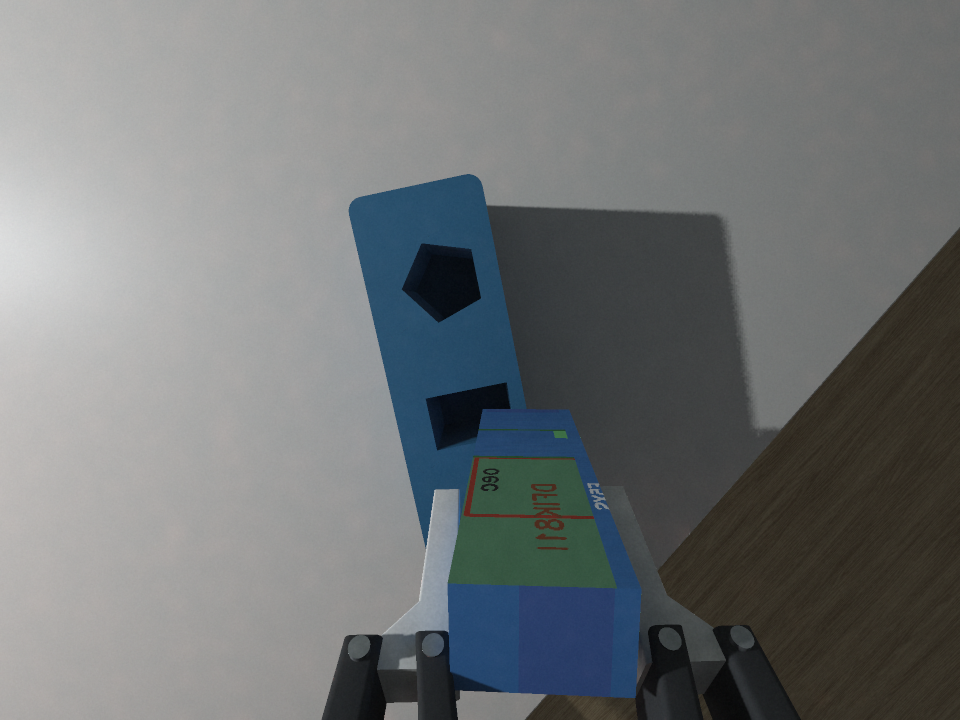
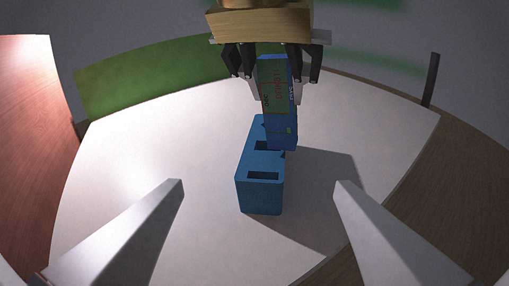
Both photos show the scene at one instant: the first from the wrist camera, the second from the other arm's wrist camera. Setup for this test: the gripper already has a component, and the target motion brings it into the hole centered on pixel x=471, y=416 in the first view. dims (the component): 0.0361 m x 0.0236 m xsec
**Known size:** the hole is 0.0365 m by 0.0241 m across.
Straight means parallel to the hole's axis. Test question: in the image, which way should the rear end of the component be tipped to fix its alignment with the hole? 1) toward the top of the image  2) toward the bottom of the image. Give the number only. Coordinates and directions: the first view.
1
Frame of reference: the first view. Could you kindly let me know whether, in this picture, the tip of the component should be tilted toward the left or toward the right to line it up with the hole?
The tip should be tilted toward the left.
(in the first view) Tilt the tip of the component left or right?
Left
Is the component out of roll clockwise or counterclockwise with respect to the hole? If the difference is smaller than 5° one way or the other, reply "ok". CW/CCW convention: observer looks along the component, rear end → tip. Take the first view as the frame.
Clockwise
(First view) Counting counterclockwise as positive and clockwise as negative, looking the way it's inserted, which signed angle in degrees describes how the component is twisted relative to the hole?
-11°
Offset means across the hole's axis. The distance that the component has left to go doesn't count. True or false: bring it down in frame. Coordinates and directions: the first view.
False
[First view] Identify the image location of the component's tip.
[525, 435]
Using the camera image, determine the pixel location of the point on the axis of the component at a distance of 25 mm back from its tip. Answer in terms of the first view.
[527, 458]
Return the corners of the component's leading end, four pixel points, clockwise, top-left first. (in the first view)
[482, 408], [569, 409], [567, 462], [483, 461]
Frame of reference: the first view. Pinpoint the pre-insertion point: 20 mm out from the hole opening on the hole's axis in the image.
[470, 428]
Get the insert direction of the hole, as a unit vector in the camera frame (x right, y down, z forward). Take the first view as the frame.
[0.00, -0.11, 0.99]
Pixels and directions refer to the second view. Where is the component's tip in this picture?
[283, 144]
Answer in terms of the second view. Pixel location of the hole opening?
[267, 145]
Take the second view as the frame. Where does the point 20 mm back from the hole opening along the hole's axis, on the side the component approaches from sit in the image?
[267, 133]
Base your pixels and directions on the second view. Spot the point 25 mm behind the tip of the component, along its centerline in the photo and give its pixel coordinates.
[281, 128]
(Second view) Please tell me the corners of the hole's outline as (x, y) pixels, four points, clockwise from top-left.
[256, 140], [281, 141], [280, 151], [253, 150]
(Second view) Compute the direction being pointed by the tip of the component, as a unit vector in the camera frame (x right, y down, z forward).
[0.14, 0.79, 0.59]
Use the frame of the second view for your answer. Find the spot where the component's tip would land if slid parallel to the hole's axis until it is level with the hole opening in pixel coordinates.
[282, 150]
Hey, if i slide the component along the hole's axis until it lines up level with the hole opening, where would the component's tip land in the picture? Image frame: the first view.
[523, 429]
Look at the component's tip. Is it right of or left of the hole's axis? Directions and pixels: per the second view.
Right
